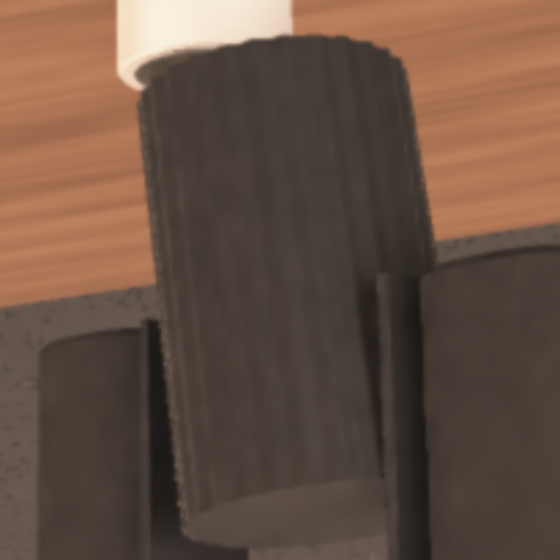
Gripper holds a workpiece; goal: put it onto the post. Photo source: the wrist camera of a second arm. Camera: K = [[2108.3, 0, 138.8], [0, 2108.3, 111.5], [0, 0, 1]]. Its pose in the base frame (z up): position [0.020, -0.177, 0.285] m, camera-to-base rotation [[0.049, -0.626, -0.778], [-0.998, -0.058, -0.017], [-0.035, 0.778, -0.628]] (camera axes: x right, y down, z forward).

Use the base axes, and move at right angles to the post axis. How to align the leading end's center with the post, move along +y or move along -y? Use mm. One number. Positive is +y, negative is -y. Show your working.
Move right ≈ -4.3 mm, along [0.10, -1.00, -0.02]
Move farther from the camera ≈ 0.2 mm, along [-0.92, -0.08, -0.37]
y: -4.3 × -1.0 + 0.2 × -0.08 = 4.3 mm
Answer: +4.3
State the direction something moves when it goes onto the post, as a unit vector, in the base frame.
[0.37, 0.05, -0.93]
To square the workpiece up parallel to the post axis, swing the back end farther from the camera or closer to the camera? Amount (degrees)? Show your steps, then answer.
If it were straight, the workpiece would be seen about 72° from end-on
It's seen about 67° from end-on
Its back end leans 72 - 67 = 5° closer to the camera, so its leading end points farther from the camera
Answer: 5 deg farther
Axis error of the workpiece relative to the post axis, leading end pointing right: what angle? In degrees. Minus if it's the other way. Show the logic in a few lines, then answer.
Leading end at (271, 93)
20 mm back along its center line: (311, 388)
If it were straight, that would be at (278, 398)
The difference has a component of 32.5 px right
At about 16.15 px/mm, that's 32.5 / 16.15 = 2.0 mm
Its back end leans asin(2.0 / 20) = 6° that way, so its leading end points left
Answer: -6
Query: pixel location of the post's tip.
(205, 74)
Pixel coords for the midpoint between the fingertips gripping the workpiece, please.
(306, 307)
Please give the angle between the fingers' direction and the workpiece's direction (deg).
8
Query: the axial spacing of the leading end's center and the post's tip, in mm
1.4
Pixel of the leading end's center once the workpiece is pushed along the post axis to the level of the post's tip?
(271, 72)
